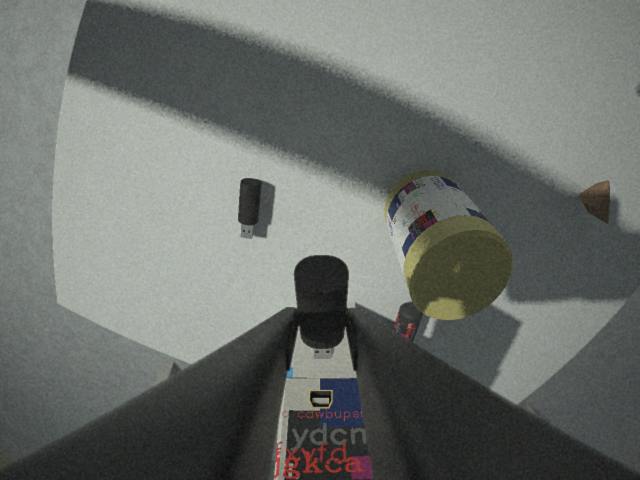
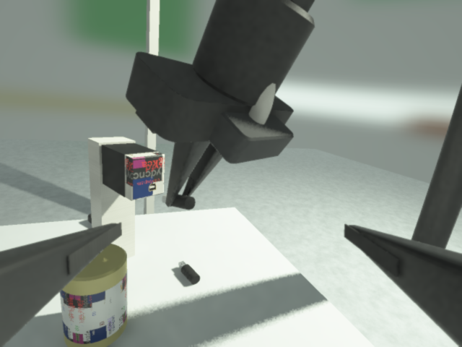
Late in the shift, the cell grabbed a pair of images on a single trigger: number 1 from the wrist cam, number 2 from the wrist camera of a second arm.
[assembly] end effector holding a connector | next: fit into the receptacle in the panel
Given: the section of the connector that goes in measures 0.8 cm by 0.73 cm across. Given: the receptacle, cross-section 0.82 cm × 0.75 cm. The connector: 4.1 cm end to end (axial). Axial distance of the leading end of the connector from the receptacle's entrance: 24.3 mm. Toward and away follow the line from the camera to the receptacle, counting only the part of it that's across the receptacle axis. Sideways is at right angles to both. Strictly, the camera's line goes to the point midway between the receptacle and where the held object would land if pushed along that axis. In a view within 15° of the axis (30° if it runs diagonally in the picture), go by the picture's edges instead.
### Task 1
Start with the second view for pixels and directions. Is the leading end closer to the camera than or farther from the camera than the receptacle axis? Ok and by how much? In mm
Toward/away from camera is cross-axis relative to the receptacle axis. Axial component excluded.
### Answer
farther, 3 mm

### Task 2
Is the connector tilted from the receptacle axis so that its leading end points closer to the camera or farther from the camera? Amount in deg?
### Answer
farther, 6°

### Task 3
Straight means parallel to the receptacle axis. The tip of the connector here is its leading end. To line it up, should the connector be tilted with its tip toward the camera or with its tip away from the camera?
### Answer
Tilt it 6° with its tip toward the camera.
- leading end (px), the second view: (165, 198)
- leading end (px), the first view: (322, 350)
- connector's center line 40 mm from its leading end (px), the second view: (189, 203)
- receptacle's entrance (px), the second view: (152, 187)
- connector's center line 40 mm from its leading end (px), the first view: (321, 274)
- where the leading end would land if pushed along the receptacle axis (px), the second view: (152, 191)

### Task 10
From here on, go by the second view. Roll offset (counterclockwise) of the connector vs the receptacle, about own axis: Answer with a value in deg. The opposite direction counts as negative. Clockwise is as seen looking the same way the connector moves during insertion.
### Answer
0
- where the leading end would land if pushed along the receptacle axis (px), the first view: (322, 388)
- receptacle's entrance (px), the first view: (320, 399)

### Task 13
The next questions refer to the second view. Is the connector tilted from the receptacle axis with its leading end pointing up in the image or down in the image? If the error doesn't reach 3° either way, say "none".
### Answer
down

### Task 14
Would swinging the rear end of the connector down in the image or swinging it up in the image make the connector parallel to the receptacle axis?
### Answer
down
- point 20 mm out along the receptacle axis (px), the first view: (320, 369)

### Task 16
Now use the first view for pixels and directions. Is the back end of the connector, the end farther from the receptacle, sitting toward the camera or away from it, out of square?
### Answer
Toward the camera
